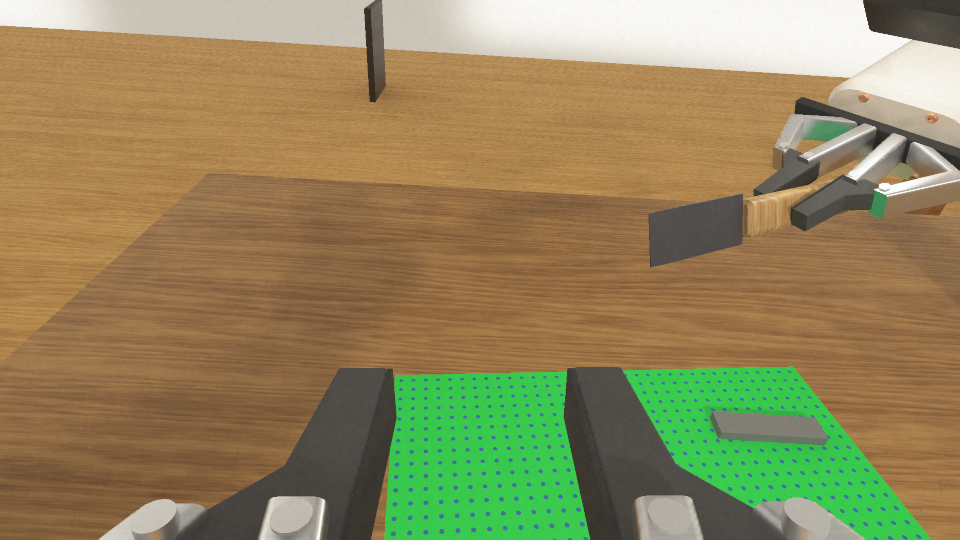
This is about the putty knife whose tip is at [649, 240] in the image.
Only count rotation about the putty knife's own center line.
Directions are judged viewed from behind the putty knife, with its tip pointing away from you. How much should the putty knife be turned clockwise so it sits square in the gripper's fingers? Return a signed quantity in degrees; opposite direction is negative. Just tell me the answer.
-21.3
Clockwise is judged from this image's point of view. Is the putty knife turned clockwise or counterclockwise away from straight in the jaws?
counterclockwise
